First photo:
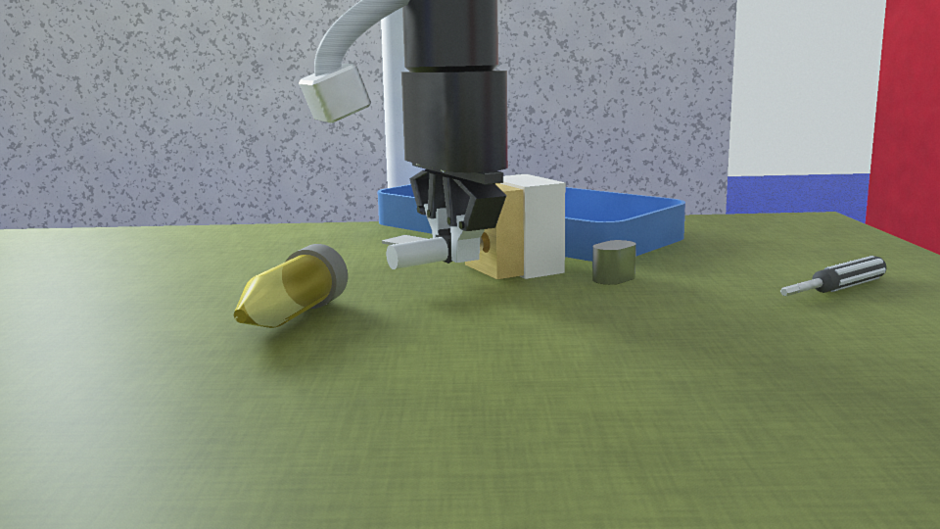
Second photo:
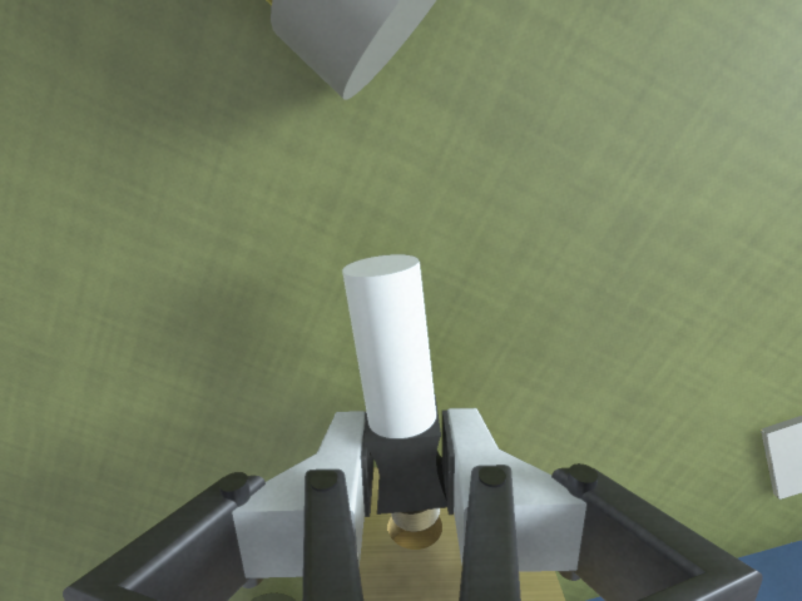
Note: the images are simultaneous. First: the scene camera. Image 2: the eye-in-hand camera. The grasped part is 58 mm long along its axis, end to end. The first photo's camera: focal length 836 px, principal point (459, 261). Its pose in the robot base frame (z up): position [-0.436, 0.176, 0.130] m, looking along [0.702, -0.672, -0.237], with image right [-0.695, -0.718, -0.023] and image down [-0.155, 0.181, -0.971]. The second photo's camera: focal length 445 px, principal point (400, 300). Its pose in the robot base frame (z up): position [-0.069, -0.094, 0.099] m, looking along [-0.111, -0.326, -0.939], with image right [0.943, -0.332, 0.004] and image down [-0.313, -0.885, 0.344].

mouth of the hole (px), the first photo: (485, 242)
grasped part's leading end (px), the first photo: (478, 242)
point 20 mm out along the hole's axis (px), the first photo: (455, 246)
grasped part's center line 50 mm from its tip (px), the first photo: (404, 255)
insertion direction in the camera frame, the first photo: [0.90, -0.12, 0.42]
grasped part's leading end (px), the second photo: (415, 512)
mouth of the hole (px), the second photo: (415, 525)
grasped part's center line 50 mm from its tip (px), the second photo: (386, 305)
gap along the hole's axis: 4.4 mm
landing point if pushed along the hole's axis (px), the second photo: (415, 527)
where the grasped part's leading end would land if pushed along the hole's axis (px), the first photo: (485, 242)
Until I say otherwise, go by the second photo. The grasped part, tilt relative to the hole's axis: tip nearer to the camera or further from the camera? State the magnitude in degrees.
nearer, 0.4°
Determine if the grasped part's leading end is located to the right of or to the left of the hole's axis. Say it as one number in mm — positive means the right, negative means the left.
0.2
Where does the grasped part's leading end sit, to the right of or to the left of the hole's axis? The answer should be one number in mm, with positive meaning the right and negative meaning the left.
0.2
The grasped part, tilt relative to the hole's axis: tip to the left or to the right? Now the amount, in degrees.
right, 5.4°
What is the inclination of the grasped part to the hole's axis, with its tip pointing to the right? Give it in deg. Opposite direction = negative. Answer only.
5.4
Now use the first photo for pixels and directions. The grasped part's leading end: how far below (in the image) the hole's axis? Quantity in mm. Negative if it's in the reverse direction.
-0.3
